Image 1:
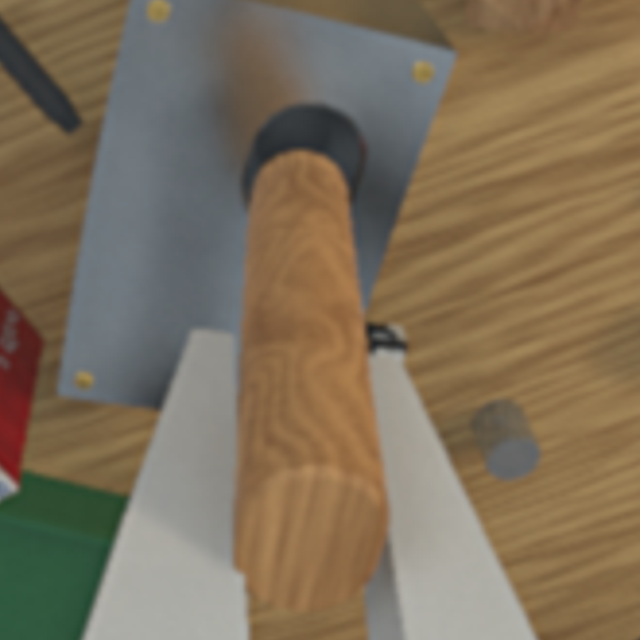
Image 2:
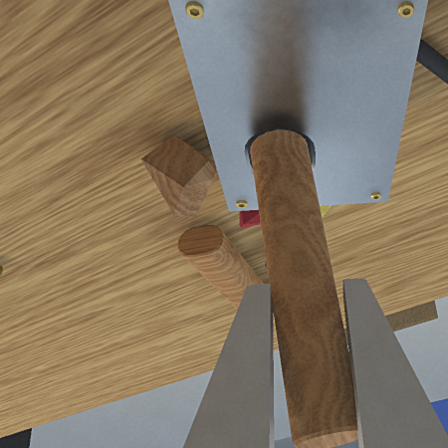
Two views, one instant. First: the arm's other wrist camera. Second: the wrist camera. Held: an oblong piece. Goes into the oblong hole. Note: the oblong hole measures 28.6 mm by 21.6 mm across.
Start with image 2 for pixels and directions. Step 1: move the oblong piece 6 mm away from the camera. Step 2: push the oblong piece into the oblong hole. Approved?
Not yet. Tilt the oblong piece's tail end 4 deg left, pivoting on its tip. Turn it 4 deg clockwise, as seen from its tail end. Then make that move, and slide it straight in.
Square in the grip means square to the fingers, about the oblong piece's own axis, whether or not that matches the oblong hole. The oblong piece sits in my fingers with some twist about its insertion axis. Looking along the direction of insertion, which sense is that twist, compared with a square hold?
Counterclockwise
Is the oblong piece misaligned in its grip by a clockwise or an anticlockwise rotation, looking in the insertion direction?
Anticlockwise
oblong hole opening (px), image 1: (303, 172)
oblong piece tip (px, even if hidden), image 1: (296, 207)
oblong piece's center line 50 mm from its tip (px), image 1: (300, 348)
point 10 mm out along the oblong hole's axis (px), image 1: (308, 194)
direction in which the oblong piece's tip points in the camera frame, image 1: [-0.14, -0.54, 0.83]
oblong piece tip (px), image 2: (280, 153)
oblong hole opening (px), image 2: (281, 157)
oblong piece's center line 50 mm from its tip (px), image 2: (303, 289)
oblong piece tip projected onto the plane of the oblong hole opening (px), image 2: (279, 145)
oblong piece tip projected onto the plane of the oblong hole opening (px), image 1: (294, 200)
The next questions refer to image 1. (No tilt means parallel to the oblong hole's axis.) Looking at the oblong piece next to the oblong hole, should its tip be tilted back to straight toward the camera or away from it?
Its tip should be tilted back toward the camera.
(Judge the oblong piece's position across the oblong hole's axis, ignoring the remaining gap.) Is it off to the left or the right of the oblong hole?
left
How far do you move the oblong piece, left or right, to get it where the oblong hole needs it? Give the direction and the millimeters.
3 mm right
